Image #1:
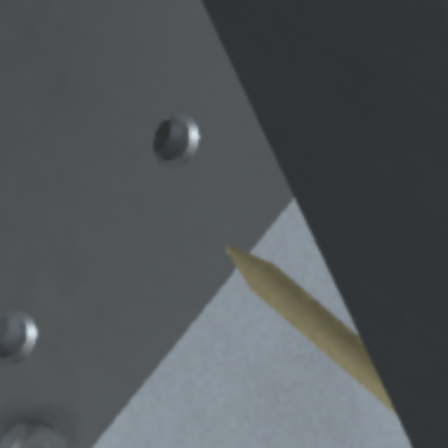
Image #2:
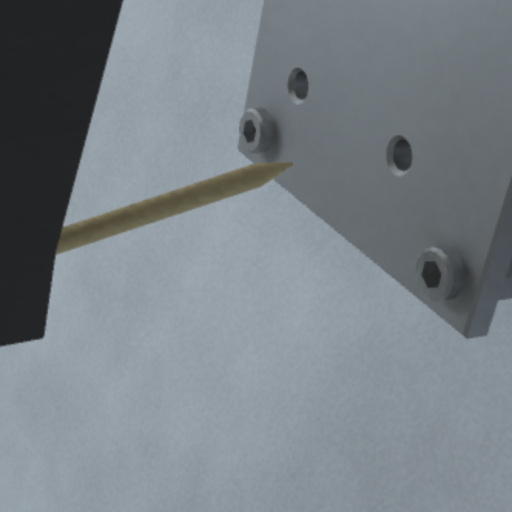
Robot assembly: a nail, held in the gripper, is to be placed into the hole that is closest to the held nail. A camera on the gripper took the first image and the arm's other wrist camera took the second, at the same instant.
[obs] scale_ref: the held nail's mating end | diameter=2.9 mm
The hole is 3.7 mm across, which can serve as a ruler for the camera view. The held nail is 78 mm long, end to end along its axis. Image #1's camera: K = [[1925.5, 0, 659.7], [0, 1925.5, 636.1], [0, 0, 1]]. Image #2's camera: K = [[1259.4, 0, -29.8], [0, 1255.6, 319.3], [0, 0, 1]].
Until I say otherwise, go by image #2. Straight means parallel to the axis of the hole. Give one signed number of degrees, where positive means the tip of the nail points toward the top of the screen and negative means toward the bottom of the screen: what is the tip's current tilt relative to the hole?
12
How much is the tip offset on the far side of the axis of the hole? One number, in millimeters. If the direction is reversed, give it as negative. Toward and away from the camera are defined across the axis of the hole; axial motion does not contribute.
6.4
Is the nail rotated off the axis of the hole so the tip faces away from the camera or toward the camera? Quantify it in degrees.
toward, 16°
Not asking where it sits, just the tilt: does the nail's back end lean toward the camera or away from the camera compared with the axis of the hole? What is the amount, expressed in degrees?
away, 16°
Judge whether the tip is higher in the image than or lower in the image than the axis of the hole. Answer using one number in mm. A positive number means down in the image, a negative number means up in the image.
-0.4
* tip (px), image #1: (227, 247)
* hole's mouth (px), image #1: (176, 140)
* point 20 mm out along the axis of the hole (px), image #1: (334, 208)
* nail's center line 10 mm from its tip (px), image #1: (310, 318)
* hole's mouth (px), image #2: (399, 155)
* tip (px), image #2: (292, 163)
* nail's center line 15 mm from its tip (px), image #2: (172, 203)
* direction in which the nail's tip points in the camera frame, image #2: [0.95, -0.32, 0.01]
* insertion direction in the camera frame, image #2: [0.94, -0.13, 0.30]
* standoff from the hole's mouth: 10.2 mm
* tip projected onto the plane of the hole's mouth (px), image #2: (365, 155)
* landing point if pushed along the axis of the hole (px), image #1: (150, 211)
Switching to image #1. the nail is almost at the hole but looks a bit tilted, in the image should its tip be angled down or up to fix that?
its tip should be angled down.
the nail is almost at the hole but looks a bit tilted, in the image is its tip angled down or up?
its tip is angled up.
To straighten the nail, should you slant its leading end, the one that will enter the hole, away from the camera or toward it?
away
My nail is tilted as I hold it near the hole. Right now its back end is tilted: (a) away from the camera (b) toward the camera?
a
